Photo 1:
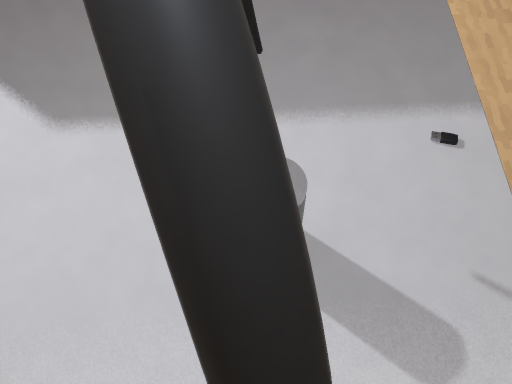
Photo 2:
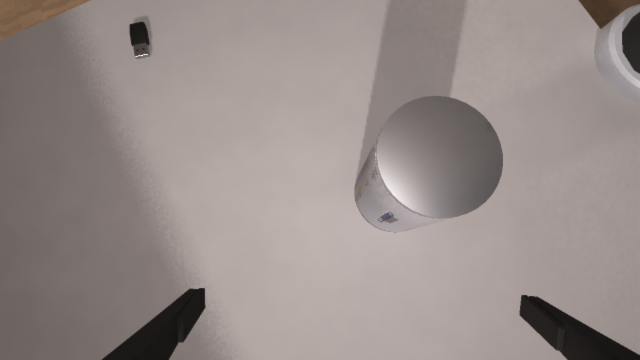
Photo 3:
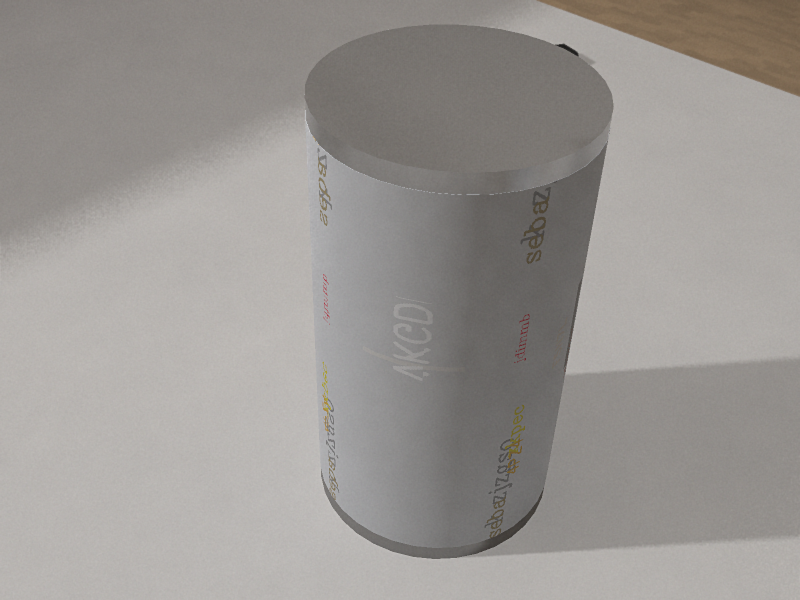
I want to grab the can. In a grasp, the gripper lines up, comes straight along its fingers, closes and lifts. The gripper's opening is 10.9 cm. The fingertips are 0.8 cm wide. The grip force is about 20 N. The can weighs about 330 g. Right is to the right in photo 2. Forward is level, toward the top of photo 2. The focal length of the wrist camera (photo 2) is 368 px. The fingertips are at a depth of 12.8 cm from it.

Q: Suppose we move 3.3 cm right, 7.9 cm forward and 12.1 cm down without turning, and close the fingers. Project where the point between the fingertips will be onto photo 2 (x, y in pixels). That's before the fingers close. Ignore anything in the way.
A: (385, 164)

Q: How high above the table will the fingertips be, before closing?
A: 5.3 cm

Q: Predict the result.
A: It's held firmly, and lifts cleanly.

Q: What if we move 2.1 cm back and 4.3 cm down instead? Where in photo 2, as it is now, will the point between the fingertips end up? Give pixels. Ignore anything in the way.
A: (352, 338)

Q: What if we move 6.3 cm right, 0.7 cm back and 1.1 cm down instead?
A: (528, 315)
